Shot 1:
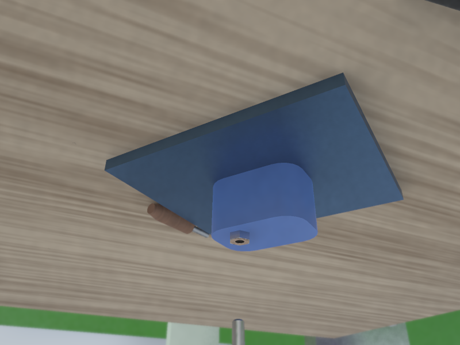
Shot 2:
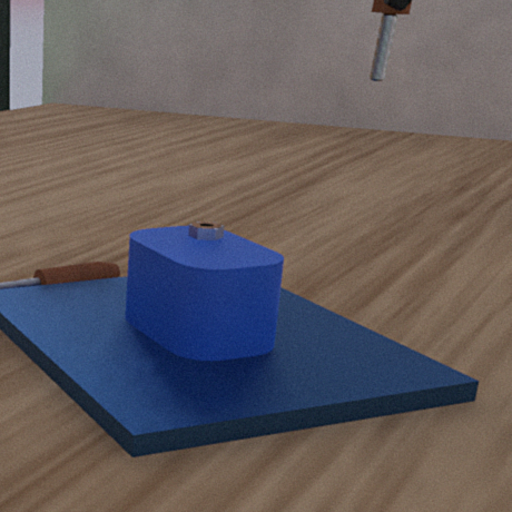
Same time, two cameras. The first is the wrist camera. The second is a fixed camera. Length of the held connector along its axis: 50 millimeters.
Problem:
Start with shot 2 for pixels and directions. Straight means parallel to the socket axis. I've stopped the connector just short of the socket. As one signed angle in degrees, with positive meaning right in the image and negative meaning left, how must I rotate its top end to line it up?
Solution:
-3.4°

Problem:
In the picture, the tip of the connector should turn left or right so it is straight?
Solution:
right

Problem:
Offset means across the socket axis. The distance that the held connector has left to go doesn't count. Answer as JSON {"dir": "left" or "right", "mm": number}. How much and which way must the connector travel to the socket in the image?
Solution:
{"dir": "left", "mm": 43}

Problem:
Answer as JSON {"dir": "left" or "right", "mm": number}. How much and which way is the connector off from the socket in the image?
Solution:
{"dir": "right", "mm": 43}
